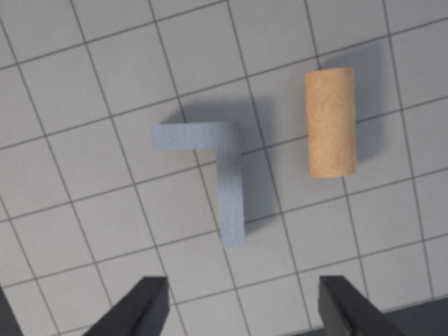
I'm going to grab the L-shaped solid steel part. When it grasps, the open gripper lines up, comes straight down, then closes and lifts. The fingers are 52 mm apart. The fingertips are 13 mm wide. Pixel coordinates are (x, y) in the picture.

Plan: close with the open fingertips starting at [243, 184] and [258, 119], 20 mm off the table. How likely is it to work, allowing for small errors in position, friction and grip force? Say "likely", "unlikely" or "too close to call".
unlikely
